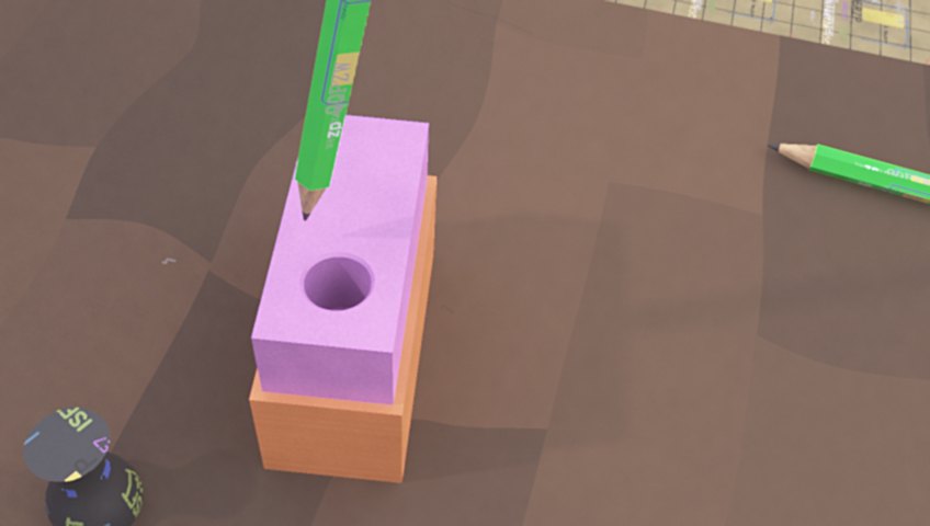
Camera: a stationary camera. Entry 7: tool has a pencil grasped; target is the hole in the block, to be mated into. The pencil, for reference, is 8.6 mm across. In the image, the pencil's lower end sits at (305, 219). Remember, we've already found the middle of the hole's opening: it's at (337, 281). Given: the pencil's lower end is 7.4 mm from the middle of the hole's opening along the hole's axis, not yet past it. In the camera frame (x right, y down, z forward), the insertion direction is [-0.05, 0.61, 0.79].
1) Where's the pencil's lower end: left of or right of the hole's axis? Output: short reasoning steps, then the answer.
Bottom at (305, 219), hole at (337, 281)
Gap along the axis ≈ 7.4 mm
Pushed straight in, it lands at (307, 240)
Its miss has a component of 26.4 px left
Scale that way ≈ 4.55 px/mm
Offset = 26.4 / 4.55 = 5.8 mm
Answer: left
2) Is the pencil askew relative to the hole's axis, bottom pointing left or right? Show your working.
Bottom at (305, 219)
50 mm back along its center line: (340, 45)
If it were straight, that would be at (286, 42)
The difference has a component of 53.5 px right
At about 5.51 px/mm, that's 53.5 / 5.51 = 9.7 mm
Its back end leans asin(9.7 / 50) = 11° that way, so its bottom points left
Answer: left
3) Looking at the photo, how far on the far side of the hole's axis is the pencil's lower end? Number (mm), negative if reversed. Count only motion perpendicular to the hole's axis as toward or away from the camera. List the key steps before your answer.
Bottom at (305, 219), hole at (337, 281)
Gap along the axis ≈ 7.4 mm
Pushed straight in, it lands at (307, 240)
Its miss has a component of 42.8 px away from the camera
Scale that way ≈ 3.54 px/mm
Offset = 42.8 / 3.54 = 12.1 mm
Answer: 12.1
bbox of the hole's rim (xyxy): [303, 254, 371, 308]
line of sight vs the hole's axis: 37 deg
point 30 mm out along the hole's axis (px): (330, 189)
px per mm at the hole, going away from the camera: 3.6
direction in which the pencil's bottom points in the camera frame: [-0.24, 0.61, 0.75]
